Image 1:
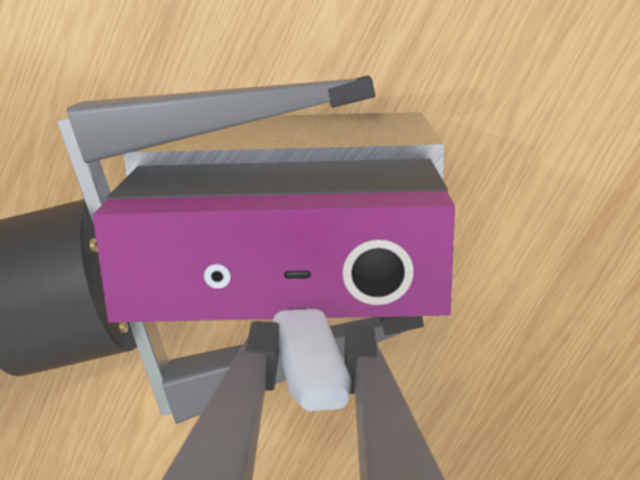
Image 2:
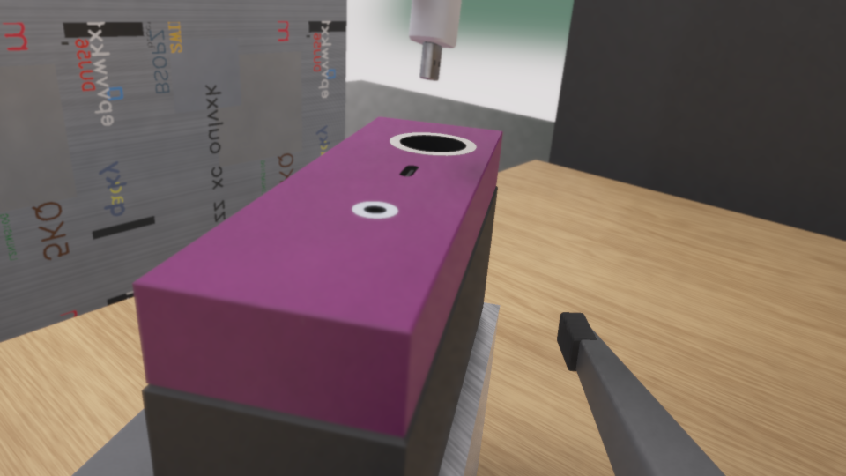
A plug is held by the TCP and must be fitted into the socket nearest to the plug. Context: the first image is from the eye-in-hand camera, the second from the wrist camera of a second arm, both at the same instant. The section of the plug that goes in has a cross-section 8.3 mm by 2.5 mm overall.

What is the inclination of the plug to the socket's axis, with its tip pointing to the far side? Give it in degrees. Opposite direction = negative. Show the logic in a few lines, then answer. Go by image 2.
If it were straight, the plug would be seen about 81° from end-on
It's seen about 92° from end-on
Its tail end leans 92 - 81 = 11° to the far side, so its tip points to the near side
Answer: -11

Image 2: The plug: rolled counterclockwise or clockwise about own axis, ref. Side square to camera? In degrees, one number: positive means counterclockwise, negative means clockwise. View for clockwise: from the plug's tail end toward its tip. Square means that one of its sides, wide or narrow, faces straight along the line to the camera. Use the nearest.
-15

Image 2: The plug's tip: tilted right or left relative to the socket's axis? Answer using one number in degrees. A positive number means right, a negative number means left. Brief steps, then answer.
Tip at [429, 79]
10 mm back along its center line: [434, 28]
If it were straight, that would be at [432, 27]
The difference has a component of 1.9 px right
At about 5.06 px/mm, that's 1.9 / 5.06 = 0.4 mm
Its tail end leans asin(0.4 / 10) = 2° that way, so its tip points left
Answer: -2

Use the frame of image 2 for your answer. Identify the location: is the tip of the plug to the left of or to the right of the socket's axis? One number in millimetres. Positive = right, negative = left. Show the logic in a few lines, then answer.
Tip at [429, 79], socket at [409, 170]
Gap along the axis ≈ 19.6 mm
Pushed straight in, it lands at [422, 172]
Its miss has a component of 13.5 px right
Scale that way ≈ 4.63 px/mm
Offset = 13.5 / 4.63 = 2.9 mm
Answer: 2.9
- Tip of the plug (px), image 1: [295, 310]
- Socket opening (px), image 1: [297, 274]
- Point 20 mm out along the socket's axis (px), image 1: [294, 301]
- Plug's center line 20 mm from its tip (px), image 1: [306, 343]
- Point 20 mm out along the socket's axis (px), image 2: [415, 76]
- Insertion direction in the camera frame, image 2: [-0.07, 0.92, 0.39]
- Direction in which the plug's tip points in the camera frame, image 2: [-0.11, 0.97, 0.22]
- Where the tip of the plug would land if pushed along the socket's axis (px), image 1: [298, 283]

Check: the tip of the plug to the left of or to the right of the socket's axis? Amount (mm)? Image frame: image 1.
0.5 mm right
